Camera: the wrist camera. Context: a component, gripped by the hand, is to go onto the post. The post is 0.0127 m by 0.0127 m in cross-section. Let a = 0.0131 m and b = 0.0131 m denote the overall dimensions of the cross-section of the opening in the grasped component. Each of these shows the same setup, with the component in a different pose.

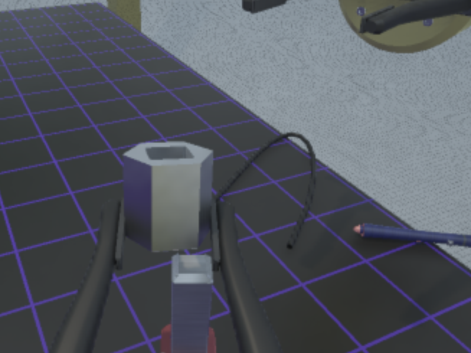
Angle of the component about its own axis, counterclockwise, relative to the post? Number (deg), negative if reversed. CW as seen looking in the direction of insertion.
11
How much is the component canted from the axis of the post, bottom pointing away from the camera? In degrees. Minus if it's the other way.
-14
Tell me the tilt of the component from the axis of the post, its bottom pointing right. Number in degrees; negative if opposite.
1
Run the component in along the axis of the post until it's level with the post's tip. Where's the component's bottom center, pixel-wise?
[167, 257]

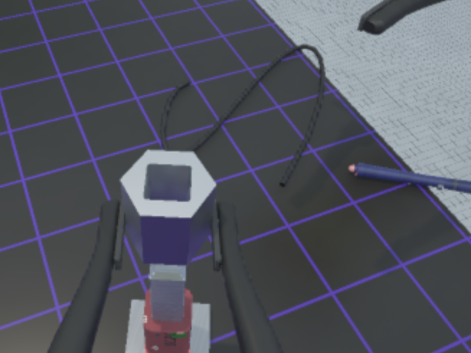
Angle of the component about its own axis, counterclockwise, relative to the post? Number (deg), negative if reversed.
0
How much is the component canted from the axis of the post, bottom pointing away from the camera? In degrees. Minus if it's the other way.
0
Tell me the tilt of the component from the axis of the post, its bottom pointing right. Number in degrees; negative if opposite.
0
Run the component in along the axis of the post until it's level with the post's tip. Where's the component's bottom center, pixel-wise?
[167, 261]

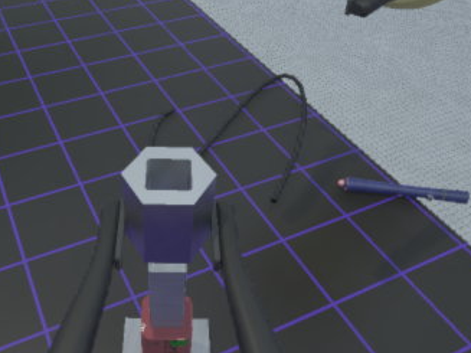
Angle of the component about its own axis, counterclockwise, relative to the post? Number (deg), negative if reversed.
0
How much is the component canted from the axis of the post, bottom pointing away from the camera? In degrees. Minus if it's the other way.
0
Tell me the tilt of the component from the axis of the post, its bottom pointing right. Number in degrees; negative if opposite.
0
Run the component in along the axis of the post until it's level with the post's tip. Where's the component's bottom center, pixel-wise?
[167, 252]

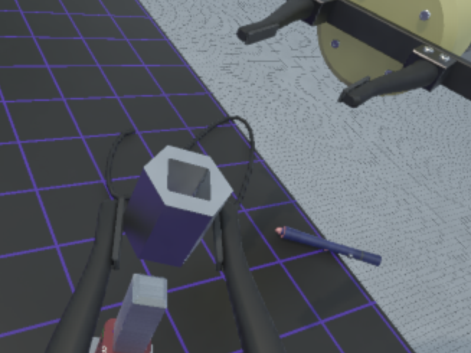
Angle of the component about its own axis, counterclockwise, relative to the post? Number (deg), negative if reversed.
-1
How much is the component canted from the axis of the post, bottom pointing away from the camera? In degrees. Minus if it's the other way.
2
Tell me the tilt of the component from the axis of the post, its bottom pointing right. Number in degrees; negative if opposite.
-4
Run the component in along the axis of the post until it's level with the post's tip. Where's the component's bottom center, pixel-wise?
[140, 281]

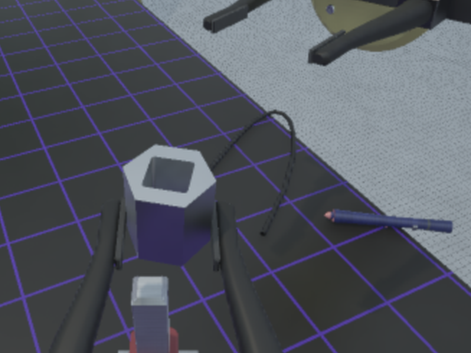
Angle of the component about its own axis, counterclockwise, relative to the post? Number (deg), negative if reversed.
-11
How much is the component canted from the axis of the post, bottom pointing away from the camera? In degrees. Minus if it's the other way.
4
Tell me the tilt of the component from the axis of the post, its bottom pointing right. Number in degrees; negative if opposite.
-1
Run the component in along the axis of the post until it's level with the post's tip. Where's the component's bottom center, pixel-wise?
[169, 288]

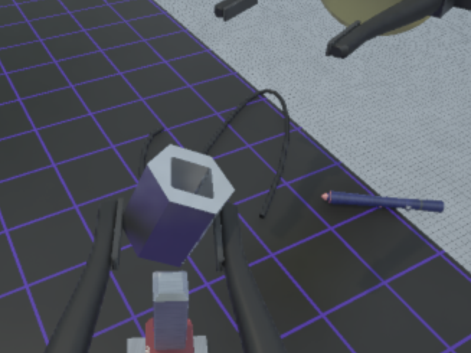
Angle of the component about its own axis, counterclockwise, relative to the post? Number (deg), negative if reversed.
-3
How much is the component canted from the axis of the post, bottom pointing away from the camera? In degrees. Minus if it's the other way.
0
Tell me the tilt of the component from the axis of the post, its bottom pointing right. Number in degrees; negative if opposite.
-21
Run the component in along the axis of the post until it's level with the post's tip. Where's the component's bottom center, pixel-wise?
[159, 283]
